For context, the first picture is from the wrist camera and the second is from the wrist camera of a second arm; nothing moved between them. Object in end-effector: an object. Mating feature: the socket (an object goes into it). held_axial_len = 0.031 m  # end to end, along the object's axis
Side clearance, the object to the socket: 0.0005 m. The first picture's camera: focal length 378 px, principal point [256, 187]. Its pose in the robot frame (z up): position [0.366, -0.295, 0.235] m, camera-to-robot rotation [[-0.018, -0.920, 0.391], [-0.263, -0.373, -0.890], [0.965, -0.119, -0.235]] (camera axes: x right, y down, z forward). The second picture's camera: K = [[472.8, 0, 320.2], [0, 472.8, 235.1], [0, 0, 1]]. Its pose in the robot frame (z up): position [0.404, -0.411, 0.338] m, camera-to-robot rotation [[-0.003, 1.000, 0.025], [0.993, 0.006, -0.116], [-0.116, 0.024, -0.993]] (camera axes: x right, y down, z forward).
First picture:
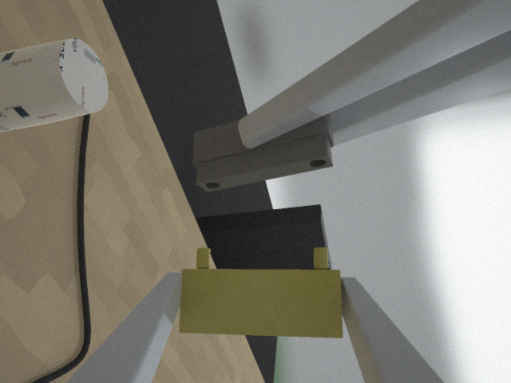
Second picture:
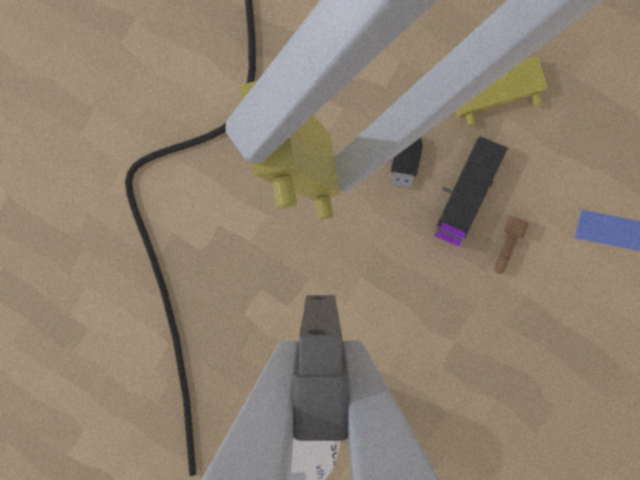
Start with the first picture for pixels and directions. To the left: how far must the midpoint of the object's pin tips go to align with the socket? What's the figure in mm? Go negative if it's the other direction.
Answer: -2.1
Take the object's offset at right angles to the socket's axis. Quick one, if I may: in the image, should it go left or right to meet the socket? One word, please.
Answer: right
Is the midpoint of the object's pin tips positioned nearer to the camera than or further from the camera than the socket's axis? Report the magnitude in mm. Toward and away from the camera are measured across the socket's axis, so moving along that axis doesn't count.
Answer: 4.1 mm further
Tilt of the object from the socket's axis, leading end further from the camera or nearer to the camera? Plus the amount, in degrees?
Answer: 11.2° nearer
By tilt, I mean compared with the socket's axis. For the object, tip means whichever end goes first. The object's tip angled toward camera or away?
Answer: toward
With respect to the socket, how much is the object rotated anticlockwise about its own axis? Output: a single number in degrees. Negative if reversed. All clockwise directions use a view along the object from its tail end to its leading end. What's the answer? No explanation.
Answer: -12.7
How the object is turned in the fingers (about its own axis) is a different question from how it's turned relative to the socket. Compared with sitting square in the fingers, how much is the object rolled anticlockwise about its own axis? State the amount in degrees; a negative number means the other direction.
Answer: 8.3
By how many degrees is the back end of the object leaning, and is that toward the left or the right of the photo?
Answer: 3.1°, toward the left.
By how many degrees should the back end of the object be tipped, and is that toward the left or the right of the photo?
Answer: 3.1°, toward the right.
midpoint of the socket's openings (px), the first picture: [262, 175]
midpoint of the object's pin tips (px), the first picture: [260, 247]
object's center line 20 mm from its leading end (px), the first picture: [260, 302]
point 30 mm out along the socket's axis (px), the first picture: [266, 249]
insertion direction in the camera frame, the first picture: [-0.04, -0.92, 0.40]
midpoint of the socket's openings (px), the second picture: [320, 311]
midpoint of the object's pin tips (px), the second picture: [310, 214]
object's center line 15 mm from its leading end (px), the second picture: [301, 164]
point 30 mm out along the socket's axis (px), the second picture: [320, 207]
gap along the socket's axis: 28.2 mm
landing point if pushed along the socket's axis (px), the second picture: [310, 309]
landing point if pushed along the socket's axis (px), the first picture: [257, 179]
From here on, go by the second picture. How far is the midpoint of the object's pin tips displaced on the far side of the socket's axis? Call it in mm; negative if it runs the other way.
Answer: 3.5
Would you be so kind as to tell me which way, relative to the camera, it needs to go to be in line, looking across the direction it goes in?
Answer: Toward the camera
